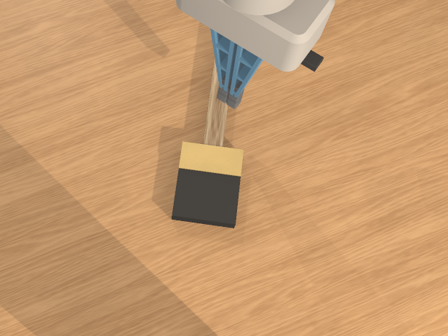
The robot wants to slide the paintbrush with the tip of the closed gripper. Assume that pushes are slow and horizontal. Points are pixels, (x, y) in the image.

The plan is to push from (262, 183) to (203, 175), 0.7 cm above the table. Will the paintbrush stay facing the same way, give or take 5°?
No
